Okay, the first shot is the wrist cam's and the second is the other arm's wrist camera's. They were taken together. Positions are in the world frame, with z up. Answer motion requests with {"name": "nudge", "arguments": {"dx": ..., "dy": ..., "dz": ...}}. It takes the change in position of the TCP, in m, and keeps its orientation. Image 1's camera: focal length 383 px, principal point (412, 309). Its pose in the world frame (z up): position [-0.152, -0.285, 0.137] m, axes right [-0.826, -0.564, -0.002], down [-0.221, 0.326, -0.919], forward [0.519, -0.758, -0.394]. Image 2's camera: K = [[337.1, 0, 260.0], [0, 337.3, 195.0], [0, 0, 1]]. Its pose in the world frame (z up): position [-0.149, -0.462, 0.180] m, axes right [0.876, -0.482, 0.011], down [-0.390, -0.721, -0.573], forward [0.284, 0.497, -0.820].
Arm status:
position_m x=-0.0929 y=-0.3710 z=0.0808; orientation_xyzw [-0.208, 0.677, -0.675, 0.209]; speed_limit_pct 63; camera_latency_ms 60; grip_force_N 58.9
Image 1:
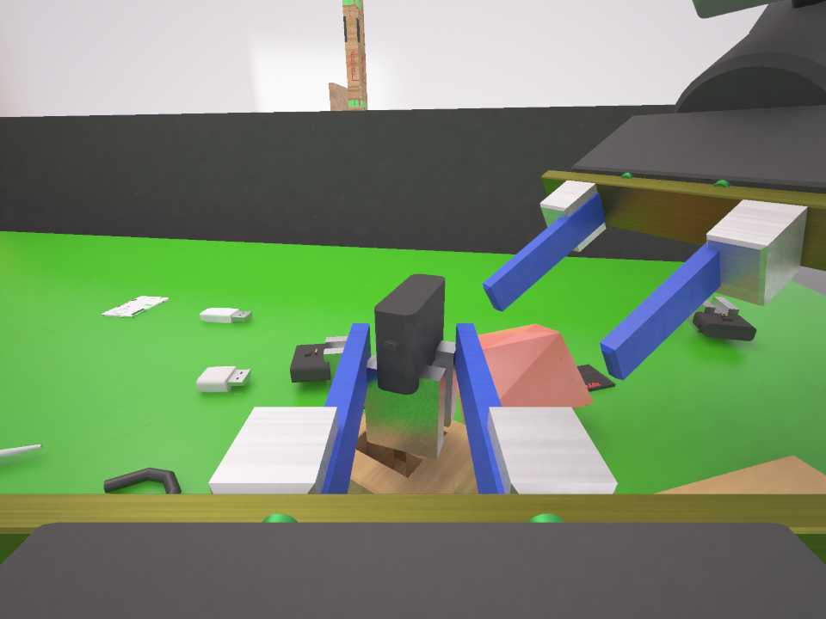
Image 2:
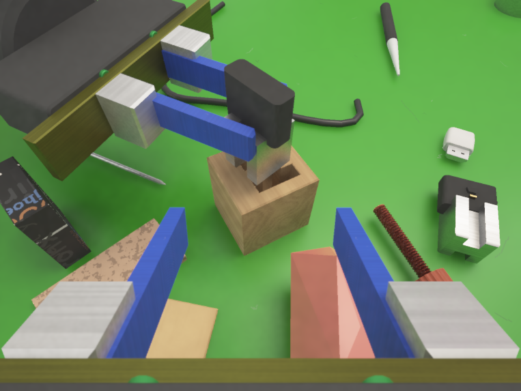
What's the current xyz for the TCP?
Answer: x=-0.0929 y=-0.3710 z=0.0808

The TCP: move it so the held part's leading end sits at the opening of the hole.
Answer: {"name": "nudge", "arguments": {"dx": 0.0061, "dy": -0.0004, "dz": -0.0073}}
